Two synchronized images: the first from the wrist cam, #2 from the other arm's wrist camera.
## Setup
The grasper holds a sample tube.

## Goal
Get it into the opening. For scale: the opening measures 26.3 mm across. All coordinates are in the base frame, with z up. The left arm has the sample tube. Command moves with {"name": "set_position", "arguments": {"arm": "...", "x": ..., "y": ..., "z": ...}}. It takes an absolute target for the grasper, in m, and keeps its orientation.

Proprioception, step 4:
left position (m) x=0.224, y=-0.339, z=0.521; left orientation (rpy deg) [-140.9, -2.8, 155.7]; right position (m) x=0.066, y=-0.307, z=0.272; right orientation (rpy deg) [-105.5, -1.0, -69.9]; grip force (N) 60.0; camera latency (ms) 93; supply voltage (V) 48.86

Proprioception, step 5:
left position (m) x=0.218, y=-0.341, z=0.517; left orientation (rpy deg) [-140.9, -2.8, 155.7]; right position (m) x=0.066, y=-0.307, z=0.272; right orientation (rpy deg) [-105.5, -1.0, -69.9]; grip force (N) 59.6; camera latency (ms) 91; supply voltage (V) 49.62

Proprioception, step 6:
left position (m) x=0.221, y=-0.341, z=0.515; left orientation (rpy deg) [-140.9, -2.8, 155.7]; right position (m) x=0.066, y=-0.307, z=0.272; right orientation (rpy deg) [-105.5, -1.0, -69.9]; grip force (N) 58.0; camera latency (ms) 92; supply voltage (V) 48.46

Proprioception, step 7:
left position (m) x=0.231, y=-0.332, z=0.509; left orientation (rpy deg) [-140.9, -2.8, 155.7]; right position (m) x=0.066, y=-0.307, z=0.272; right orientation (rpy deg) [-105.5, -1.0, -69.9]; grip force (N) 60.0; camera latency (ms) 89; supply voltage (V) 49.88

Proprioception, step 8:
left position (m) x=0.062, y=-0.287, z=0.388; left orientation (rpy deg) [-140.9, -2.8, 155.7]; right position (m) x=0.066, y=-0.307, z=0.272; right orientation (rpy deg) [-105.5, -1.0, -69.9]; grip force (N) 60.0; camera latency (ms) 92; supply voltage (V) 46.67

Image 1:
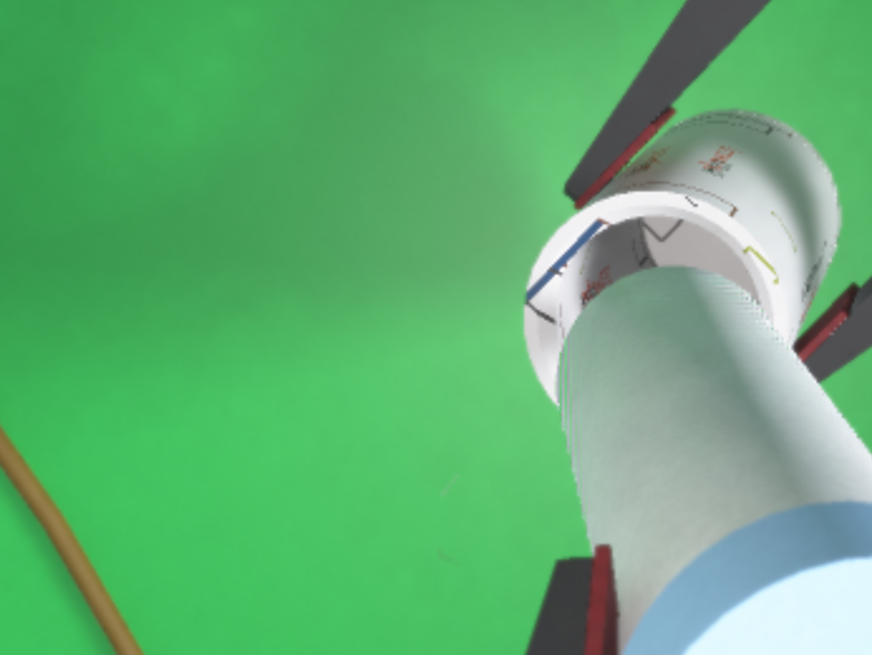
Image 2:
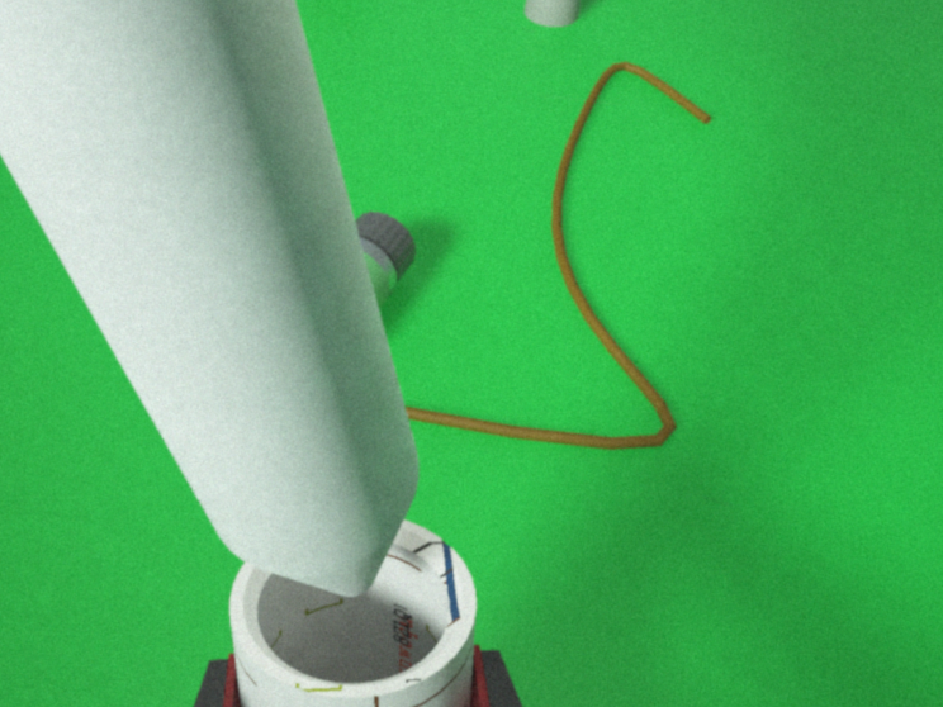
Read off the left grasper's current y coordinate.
-0.287 m
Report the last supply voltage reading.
46.67 V
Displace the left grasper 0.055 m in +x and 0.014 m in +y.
{"name": "set_position", "arguments": {"arm": "left", "x": 0.117, "y": -0.273, "z": 0.388}}
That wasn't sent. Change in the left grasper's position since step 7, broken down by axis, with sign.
x=-0.169, y=0.045, z=-0.121
